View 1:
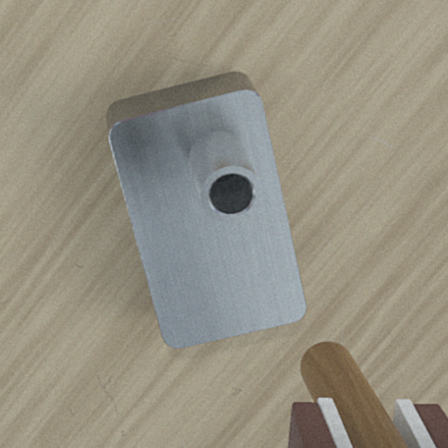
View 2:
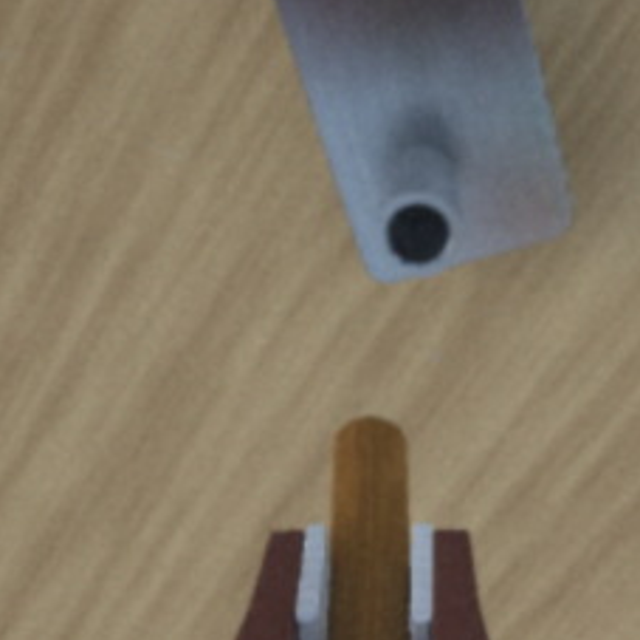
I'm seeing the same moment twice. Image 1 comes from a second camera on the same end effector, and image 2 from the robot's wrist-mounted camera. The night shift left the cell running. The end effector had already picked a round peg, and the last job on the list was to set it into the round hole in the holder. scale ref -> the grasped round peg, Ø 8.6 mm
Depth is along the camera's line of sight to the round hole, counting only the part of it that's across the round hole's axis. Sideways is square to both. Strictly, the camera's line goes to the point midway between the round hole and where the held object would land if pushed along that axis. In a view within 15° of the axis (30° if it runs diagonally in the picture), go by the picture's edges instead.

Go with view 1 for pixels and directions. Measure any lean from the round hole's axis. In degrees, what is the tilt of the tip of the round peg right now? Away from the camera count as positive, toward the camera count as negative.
+9°
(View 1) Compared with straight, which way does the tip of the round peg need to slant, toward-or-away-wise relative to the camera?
Toward the camera
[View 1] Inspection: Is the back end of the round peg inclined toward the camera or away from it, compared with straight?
The back end is inclined 9° toward the camera.
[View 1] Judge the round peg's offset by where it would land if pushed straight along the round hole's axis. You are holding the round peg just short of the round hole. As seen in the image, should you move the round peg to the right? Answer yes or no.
No
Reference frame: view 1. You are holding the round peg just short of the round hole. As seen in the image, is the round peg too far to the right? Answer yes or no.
Yes
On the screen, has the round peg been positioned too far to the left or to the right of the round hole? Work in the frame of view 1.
It has been positioned too far to the right.
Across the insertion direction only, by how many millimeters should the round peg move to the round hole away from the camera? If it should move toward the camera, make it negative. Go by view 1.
-2 mm
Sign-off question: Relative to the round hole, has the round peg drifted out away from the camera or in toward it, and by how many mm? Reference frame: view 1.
Out away from the camera, 2 mm
